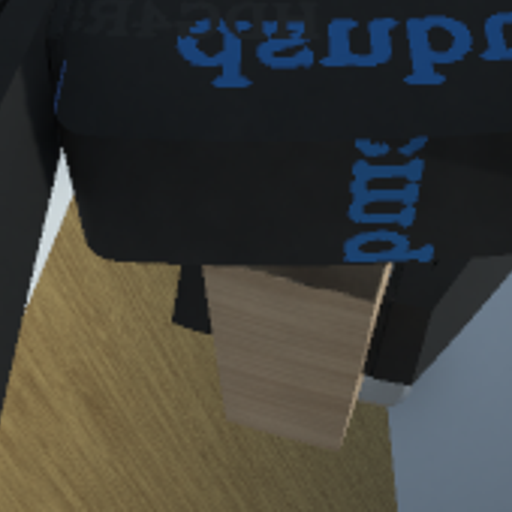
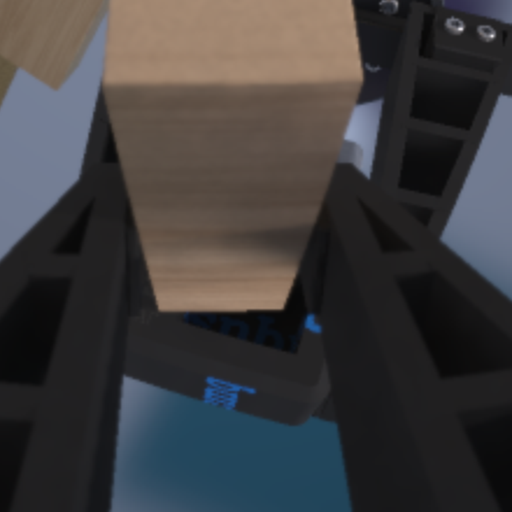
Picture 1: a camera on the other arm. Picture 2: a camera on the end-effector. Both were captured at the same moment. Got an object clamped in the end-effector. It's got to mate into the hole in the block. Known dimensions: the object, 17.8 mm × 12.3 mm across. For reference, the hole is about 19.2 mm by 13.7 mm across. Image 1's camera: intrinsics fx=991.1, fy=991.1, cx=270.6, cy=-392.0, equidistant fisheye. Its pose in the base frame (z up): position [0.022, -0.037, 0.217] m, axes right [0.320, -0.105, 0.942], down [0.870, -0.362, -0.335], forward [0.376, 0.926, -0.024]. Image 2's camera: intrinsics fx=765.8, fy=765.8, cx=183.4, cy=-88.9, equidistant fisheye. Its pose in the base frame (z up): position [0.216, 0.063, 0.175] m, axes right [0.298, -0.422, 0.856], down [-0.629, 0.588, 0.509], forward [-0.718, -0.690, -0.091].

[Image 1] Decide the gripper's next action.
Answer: Tilt the object's back end 7° to the near side, pivoting on its tip. Roll it 18° clockwise, as seen from its back end. Shift the object 5.0 mm right and 0.6 mm to the far side. Then push it straight in.
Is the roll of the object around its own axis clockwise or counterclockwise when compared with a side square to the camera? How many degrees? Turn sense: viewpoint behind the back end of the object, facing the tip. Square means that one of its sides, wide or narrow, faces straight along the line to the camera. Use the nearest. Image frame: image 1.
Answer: Counterclockwise, 14°
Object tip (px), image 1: (305, 229)
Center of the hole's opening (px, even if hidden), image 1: (360, 183)
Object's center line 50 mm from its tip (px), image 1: (296, 372)
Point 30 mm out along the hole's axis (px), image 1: (344, 322)
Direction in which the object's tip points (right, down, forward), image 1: [0.00, -0.88, -0.47]
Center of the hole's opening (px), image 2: (248, 299)
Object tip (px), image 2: (220, 271)
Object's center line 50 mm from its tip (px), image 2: (226, 121)
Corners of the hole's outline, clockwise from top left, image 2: (204, 246), (318, 277), (296, 354), (176, 320)
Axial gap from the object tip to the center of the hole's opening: 8.1 mm
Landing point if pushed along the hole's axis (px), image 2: (218, 290)
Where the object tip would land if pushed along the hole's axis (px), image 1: (307, 185)
